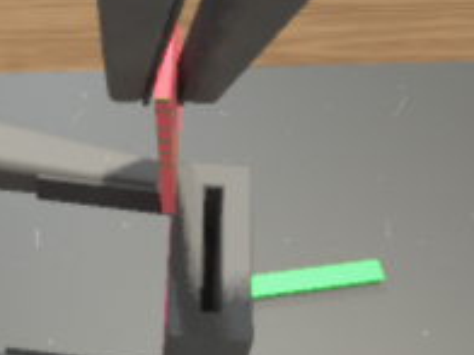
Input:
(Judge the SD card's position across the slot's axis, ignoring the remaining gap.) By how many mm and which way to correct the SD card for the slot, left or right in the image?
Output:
8.8 mm right
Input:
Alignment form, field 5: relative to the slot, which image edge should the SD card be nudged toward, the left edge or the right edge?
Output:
Right edge
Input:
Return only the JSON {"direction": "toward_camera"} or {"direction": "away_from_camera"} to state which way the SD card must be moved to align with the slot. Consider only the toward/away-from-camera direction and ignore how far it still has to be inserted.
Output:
{"direction": "toward_camera"}
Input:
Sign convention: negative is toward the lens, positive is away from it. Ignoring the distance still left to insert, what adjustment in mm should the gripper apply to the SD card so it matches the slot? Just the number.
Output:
-15.3
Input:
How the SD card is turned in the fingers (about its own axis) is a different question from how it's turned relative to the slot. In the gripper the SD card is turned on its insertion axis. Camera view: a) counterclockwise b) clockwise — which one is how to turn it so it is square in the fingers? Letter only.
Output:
a
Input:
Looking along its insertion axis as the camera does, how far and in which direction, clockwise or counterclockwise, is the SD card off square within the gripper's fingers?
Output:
It's 7° clockwise off square in the fingers.
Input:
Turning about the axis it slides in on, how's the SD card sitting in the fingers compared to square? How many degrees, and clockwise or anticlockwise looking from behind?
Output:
7 degrees clockwise
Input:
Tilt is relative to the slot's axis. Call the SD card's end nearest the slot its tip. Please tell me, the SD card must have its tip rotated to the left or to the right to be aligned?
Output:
To the left.
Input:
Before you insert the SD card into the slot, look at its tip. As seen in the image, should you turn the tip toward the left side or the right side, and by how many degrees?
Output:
The left side, 4 degrees
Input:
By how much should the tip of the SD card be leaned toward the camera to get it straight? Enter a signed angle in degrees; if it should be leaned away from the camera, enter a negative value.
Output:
6°
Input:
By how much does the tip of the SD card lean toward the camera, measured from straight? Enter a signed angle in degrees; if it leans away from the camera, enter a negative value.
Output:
-6°
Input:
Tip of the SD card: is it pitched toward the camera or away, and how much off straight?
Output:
Away, 6°
